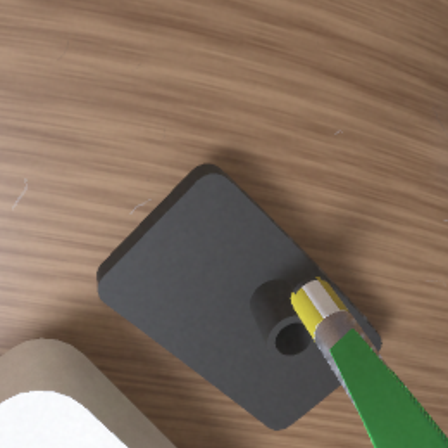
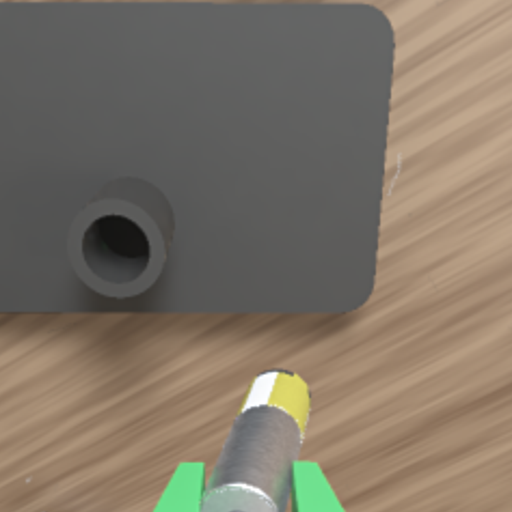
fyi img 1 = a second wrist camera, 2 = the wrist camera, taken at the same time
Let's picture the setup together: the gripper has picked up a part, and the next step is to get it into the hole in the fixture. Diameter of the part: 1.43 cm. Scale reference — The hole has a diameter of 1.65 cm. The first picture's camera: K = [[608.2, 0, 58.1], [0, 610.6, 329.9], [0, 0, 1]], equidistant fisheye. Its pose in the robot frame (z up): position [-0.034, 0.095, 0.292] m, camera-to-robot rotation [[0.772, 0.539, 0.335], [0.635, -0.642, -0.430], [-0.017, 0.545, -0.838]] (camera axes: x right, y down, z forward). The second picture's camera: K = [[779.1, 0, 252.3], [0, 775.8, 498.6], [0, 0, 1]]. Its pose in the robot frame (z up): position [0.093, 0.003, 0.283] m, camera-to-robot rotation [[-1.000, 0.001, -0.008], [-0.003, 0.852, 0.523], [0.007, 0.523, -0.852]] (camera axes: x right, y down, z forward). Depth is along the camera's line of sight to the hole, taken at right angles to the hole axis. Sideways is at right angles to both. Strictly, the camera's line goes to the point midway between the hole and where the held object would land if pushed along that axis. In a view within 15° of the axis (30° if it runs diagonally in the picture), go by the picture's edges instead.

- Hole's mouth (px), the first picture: (293, 339)
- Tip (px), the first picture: (309, 293)
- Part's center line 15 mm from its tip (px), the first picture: (329, 321)
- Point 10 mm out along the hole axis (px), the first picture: (300, 353)
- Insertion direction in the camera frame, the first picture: [0.02, -0.55, 0.84]
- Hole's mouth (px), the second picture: (116, 249)
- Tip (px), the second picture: (278, 398)
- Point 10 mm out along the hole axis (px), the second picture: (110, 260)
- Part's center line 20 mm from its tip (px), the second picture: (265, 440)
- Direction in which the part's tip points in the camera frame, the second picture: [0.16, -0.52, 0.84]
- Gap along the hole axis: 36.4 mm
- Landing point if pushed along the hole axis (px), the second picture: (273, 340)
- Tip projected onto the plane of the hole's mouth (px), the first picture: (278, 245)
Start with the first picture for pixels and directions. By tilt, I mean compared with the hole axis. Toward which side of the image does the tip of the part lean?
Left
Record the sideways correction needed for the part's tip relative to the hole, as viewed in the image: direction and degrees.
Right, 2°
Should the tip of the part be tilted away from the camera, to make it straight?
Yes
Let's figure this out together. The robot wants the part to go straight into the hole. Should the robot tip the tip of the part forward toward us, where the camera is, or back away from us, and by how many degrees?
Back away from us, 9 degrees.
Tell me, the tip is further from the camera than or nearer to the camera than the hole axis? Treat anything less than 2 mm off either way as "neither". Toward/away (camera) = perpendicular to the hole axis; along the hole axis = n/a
Nearer
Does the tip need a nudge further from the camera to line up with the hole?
Yes
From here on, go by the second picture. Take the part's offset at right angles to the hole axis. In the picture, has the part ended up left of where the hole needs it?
No
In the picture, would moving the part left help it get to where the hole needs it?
Yes
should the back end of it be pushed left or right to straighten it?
right
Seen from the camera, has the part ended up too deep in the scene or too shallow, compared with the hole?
Too deep
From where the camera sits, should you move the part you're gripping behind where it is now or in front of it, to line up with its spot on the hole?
In front
